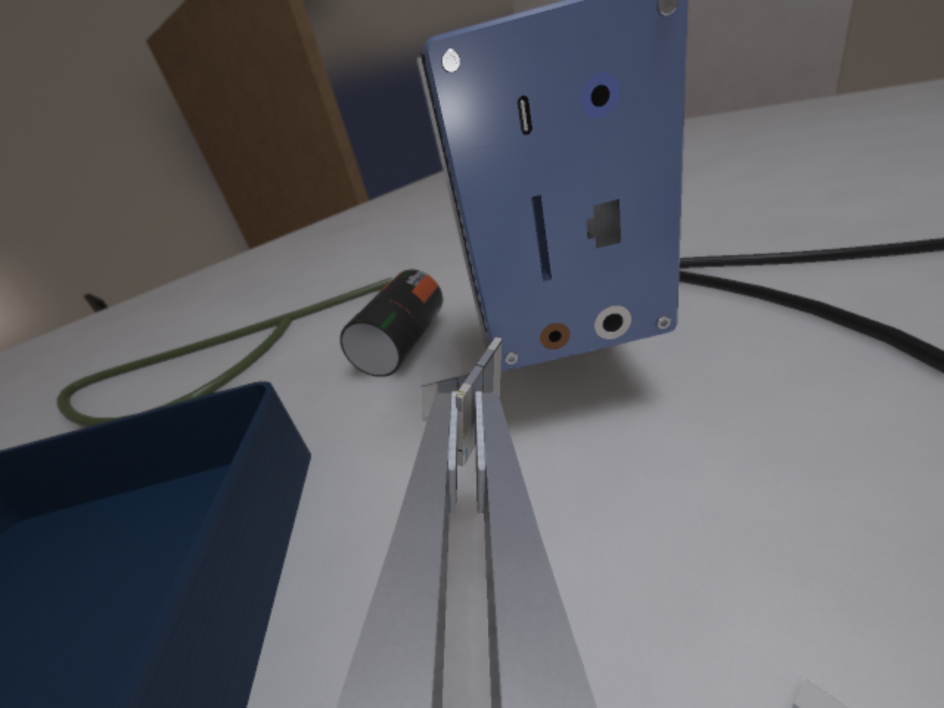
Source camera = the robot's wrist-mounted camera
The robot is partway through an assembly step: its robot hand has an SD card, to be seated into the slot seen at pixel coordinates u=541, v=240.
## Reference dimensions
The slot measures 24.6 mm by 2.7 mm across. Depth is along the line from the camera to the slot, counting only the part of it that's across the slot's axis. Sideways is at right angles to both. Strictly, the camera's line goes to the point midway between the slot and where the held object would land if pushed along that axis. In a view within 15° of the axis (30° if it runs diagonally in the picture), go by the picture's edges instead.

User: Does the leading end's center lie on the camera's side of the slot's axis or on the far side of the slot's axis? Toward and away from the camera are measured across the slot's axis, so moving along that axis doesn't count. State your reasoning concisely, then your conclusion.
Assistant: Leading end at [497, 370], slot at [541, 240]
Gap along the axis ≈ 3.6 mm
Pushed straight in, it lands at [496, 364]
Its miss has a component of 93.3 px away from the camera
Scale that way ≈ 2.94 px/mm
Offset = 93.3 / 2.94 = 31.7 mm
So: far side

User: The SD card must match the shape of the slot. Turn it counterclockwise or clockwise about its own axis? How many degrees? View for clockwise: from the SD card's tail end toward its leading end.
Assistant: counterclockwise, 13°

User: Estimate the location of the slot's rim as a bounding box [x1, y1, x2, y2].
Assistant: [530, 194, 551, 281]

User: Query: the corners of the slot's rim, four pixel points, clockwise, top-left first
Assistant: [530, 197], [540, 194], [551, 279], [542, 281]

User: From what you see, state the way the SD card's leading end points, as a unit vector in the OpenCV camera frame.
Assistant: [0.37, -0.49, 0.79]

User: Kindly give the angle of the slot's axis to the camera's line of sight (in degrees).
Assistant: 21°

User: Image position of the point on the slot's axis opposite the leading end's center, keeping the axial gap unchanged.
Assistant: [545, 244]
